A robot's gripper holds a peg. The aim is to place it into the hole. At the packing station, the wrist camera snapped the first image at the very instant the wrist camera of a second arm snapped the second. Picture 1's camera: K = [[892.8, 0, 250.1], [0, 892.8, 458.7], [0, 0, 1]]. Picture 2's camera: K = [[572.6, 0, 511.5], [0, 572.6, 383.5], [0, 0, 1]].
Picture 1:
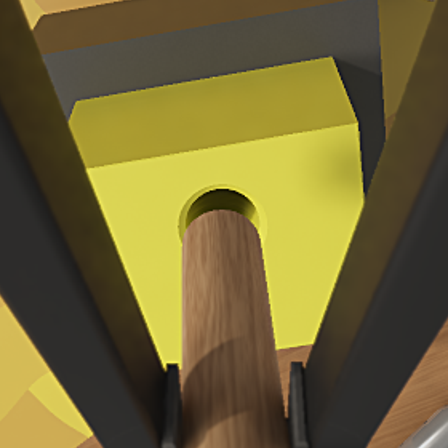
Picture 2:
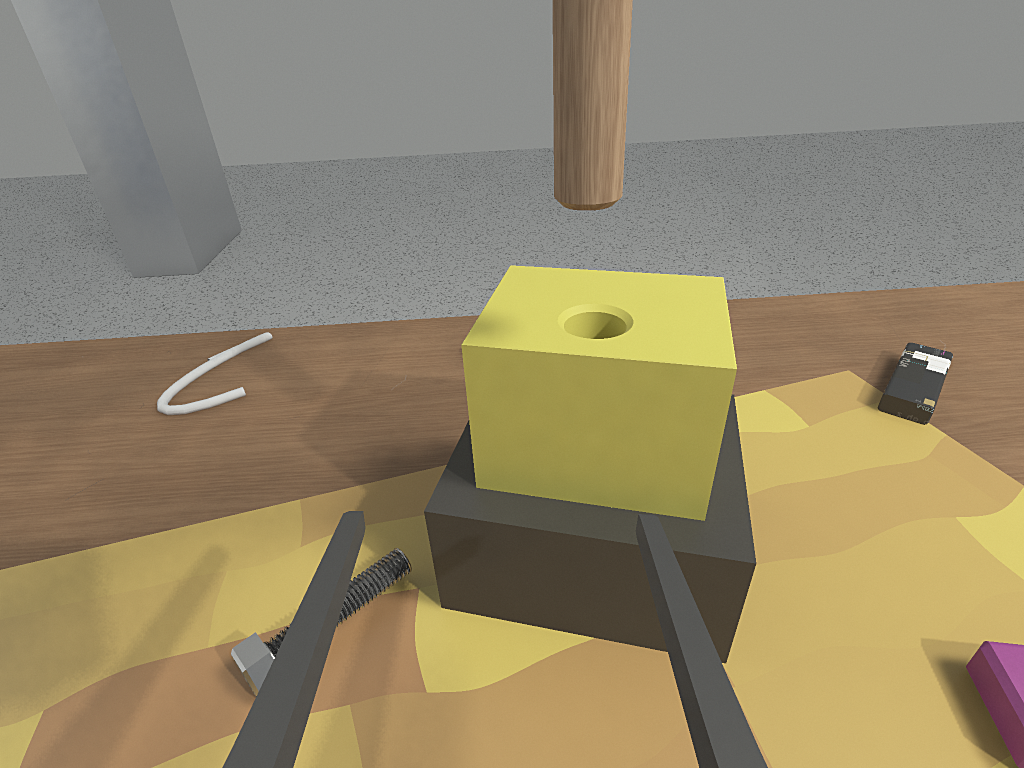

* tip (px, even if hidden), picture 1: (221, 242)
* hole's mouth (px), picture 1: (222, 227)
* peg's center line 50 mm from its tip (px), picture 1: (230, 377)
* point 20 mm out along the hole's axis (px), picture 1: (223, 262)
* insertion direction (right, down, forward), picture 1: [-0.04, -0.63, 0.78]
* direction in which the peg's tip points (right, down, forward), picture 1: [-0.06, -0.65, 0.76]
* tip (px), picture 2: (587, 203)
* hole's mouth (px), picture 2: (595, 320)
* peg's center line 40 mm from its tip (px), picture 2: (592, 16)
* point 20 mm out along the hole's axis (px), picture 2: (598, 259)
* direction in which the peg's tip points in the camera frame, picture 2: [0.05, 0.85, 0.53]
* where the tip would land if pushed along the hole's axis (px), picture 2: (583, 343)
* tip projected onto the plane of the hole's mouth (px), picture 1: (219, 171)
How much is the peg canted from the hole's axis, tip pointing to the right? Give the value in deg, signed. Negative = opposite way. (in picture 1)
-1
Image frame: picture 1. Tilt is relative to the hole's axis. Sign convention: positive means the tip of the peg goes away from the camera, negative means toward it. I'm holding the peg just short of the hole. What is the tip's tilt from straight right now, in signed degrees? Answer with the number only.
-2
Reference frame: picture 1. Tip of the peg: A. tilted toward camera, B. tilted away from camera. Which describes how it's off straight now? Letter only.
A
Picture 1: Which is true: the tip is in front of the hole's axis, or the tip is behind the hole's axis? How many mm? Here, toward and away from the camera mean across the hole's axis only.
in front, 15.0 mm
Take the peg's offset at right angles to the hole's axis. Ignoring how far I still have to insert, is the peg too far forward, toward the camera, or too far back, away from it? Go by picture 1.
It's too far forward.
